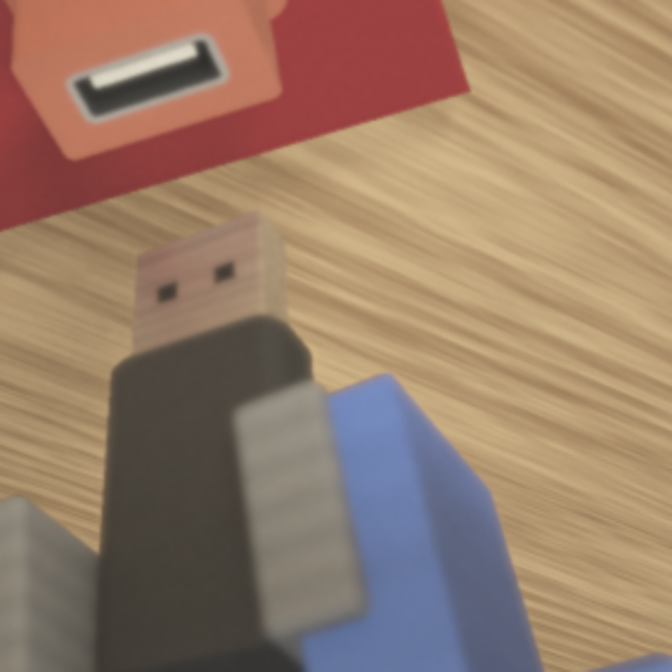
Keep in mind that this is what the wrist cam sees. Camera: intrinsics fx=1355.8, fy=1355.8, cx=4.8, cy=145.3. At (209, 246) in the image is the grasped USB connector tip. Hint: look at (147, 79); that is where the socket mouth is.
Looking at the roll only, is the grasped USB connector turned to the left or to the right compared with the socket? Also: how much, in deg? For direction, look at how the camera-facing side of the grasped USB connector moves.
10° left
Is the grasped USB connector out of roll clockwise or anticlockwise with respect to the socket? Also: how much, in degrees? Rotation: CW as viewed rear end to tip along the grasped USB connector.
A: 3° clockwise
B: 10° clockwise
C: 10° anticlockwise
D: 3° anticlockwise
C
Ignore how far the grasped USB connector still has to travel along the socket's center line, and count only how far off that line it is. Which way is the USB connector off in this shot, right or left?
It's off to the right.
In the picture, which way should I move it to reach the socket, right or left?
left
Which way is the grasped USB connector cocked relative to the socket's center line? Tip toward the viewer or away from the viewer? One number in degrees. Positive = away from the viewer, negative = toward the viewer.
1
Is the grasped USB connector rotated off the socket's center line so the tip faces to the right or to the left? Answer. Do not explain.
right
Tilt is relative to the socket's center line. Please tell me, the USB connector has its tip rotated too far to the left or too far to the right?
Too far to the right.
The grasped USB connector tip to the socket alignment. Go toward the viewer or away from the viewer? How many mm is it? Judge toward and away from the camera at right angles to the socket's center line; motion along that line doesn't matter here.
7.9 mm toward
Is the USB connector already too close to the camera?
No
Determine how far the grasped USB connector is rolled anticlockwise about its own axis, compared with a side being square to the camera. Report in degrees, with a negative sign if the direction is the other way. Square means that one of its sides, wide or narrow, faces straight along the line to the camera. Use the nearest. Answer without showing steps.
30
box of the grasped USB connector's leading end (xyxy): [135, 207, 285, 283]
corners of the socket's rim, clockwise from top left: (71, 81), (204, 37), (222, 76), (93, 118)
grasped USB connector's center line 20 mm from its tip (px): (209, 446)
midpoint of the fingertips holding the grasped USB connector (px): (192, 511)
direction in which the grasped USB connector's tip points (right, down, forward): [0.11, -0.69, 0.71]
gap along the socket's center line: 13.1 mm
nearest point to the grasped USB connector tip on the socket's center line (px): (154, 186)
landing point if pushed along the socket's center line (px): (198, 139)
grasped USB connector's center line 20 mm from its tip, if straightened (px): (230, 448)
